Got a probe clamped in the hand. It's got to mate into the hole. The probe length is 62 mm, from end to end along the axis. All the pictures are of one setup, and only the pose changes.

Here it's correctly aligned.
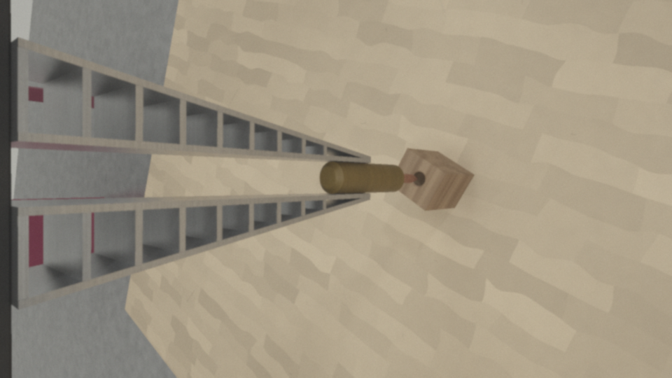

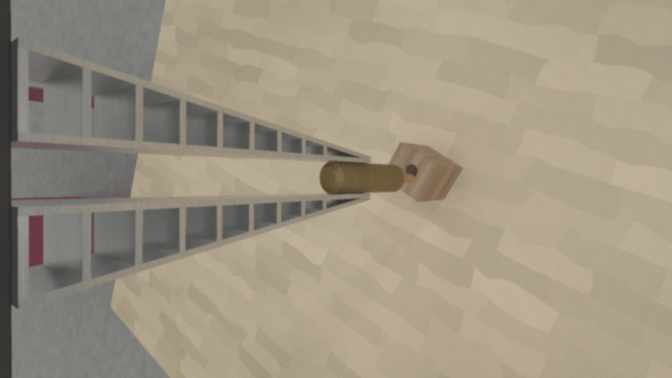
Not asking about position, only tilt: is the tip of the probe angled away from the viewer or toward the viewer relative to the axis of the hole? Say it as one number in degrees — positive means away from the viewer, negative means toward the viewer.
-3

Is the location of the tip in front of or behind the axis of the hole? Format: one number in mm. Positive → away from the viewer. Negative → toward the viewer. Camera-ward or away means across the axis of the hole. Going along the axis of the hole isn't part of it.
-7.5
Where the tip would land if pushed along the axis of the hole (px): (424, 178)
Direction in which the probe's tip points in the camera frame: [0.66, -0.01, 0.75]

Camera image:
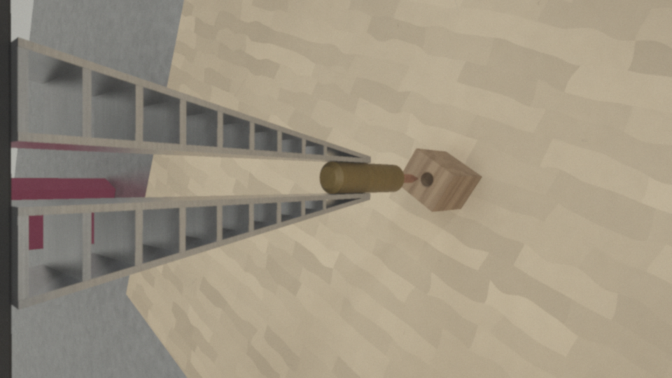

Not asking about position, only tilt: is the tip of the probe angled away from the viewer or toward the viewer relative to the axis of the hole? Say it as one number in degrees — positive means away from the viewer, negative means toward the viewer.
0

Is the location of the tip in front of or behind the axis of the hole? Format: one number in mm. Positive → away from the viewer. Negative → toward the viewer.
3.0
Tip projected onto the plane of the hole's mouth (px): (420, 178)
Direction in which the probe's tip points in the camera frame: [0.66, -0.01, 0.75]
